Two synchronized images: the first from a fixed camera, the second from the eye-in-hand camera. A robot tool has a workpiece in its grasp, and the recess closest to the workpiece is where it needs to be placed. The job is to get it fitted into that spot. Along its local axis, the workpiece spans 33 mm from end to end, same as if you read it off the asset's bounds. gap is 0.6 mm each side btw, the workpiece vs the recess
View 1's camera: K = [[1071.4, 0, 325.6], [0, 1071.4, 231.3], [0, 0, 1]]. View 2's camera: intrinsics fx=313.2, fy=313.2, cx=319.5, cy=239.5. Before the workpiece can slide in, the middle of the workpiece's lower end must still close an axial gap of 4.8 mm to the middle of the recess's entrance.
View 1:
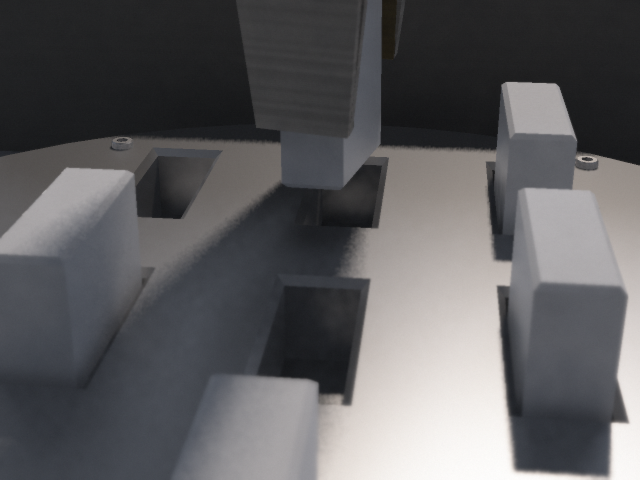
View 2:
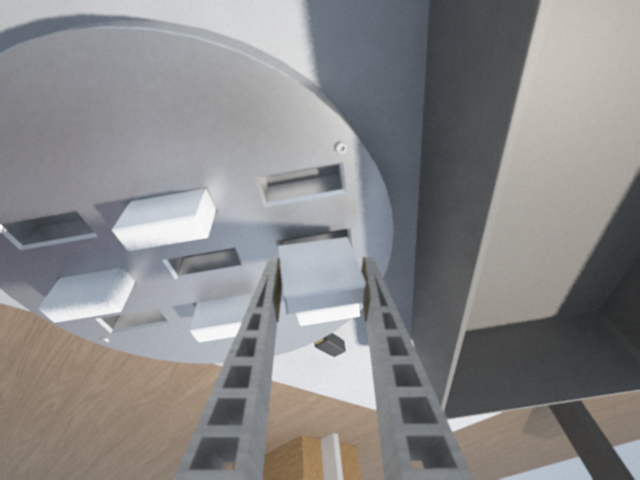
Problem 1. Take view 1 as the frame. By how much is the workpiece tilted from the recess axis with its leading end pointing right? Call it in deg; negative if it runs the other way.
1
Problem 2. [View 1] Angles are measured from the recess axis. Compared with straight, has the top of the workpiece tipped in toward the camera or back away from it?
It has tipped 6 degrees back away from the camera.
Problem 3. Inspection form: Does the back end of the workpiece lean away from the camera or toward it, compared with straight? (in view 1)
The back end leans 6° away from the camera.
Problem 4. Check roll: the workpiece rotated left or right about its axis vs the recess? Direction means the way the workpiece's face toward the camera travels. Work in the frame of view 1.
Left
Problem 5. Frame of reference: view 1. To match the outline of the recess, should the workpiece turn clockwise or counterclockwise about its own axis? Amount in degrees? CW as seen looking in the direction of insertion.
8° counterclockwise
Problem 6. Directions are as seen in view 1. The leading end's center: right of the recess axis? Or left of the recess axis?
Left
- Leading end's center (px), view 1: (334, 166)
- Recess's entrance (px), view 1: (344, 188)
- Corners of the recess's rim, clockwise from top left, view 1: (322, 156), (382, 159), (371, 225), (302, 221)
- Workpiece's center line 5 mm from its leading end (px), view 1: (334, 141)
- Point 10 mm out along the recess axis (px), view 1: (345, 139)
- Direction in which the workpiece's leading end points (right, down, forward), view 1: [0.01, 0.95, 0.31]
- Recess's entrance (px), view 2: (315, 245)
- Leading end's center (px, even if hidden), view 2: (313, 249)
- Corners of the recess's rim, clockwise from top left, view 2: (278, 242), (347, 230), (350, 248), (284, 259)
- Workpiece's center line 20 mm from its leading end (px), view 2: (320, 278)
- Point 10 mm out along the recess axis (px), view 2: (316, 259)
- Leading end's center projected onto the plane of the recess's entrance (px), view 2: (312, 242)
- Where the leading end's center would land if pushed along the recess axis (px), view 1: (334, 189)
